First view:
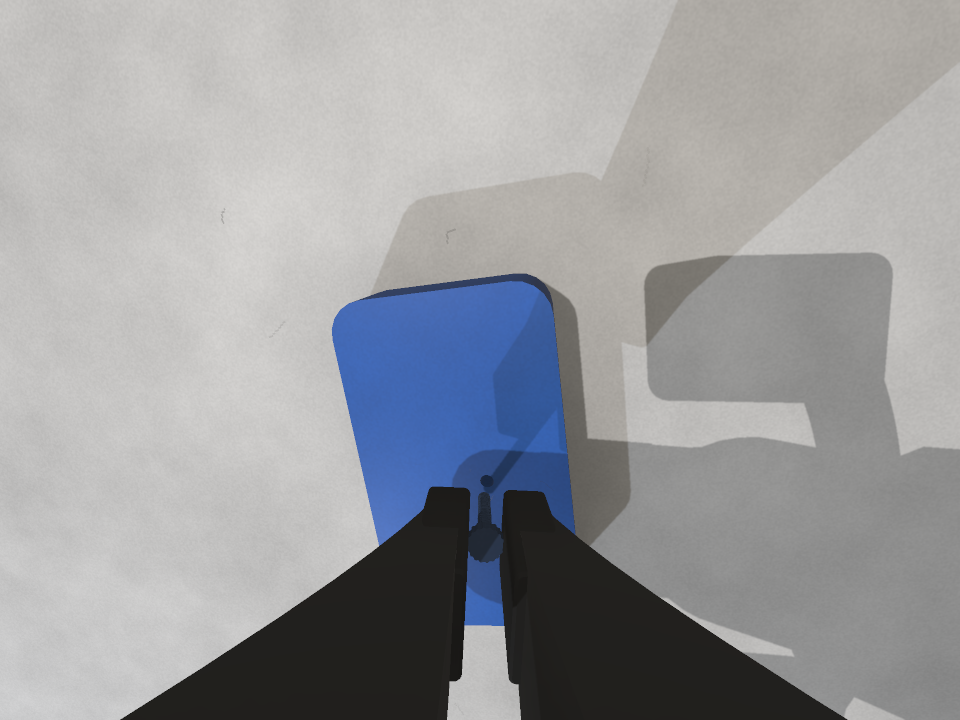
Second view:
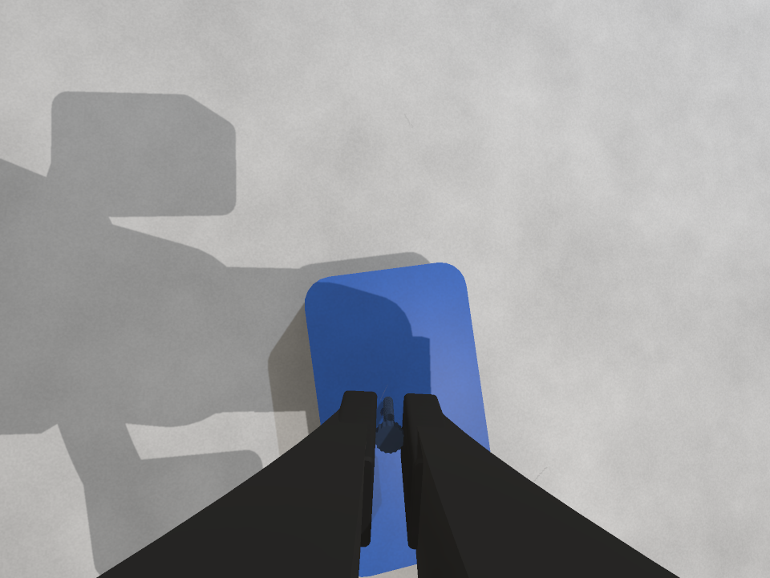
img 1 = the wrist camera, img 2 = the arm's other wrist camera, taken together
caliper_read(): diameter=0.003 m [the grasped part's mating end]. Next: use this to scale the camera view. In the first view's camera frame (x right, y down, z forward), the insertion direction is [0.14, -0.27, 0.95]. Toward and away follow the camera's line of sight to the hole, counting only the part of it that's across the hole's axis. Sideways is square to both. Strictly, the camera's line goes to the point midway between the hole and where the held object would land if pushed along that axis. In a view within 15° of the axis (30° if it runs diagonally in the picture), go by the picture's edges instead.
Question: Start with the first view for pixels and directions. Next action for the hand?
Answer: Swing the grasped part's rear end 6.3° to the left and 10.6° away from the viewer, pivoting on its tip. Move the grasped part 3.7 mm toward the viewer. Then push it straight in.
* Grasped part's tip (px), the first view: [483, 497]
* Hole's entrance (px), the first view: [486, 481]
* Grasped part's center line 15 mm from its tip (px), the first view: [484, 528]
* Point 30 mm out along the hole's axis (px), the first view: [465, 569]
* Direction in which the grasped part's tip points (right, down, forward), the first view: [0.00, -0.12, 0.99]
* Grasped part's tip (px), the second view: [388, 400]
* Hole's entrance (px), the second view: [385, 412]
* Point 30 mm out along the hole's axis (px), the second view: [406, 452]
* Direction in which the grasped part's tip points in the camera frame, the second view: [0.00, -0.12, 0.99]
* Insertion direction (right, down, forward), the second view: [-0.15, 0.04, 0.99]
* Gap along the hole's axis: 1.3 mm
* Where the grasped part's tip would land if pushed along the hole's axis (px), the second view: [387, 399]
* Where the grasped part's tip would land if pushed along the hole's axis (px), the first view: [484, 494]
